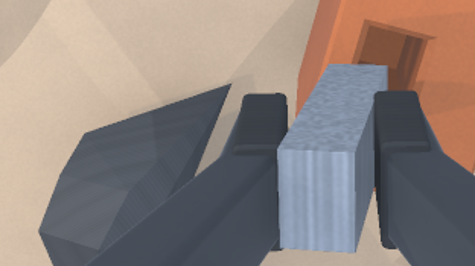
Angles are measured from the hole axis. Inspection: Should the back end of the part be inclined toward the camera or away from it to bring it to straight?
The back end should be inclined 7° away from the camera.
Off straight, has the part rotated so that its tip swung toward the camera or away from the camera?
Away from the camera
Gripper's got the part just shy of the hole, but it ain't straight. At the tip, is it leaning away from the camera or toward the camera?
Away
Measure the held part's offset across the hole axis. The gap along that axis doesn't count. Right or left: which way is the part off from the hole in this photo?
It's off to the left.
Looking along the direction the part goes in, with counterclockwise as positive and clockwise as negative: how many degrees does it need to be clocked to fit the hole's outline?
-17°
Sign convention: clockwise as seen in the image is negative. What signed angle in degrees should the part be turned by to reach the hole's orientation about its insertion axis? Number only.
-17
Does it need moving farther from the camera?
No.
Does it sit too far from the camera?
Yes.
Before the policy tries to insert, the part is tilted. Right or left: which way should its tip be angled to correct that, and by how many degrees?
Left, 9 degrees
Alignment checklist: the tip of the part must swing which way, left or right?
left
